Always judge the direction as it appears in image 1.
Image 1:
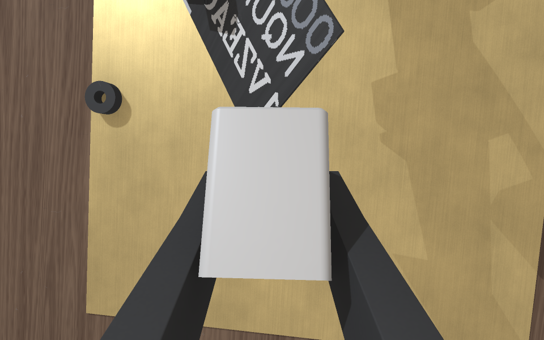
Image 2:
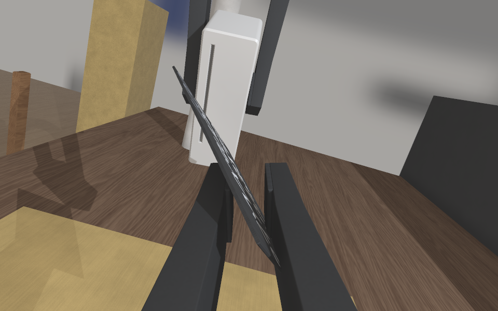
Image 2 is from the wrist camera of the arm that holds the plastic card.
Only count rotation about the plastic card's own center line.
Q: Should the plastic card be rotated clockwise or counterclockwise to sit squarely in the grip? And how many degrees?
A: Counterclockwise, 22.0 degrees
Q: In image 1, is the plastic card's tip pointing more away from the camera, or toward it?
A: Toward
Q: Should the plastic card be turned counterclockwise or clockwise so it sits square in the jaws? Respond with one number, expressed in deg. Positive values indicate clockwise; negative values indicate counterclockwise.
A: -22.0
